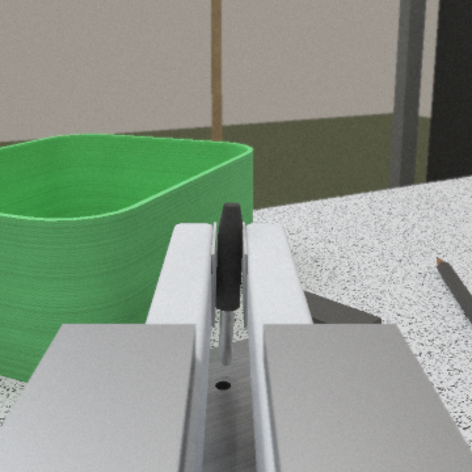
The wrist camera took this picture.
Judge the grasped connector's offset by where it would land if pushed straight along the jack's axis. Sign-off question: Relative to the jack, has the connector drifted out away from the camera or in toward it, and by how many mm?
Out away from the camera, 5.4 mm

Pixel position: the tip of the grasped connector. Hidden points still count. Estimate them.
[224, 363]

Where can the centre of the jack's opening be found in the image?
[223, 385]

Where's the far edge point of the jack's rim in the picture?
[223, 381]

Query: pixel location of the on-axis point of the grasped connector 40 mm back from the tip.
[230, 232]

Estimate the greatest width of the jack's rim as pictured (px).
16 px

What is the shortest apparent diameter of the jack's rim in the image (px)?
9 px

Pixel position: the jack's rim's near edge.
[223, 390]

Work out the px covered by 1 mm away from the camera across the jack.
2.0

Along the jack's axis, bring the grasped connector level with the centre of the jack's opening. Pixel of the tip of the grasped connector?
[224, 375]
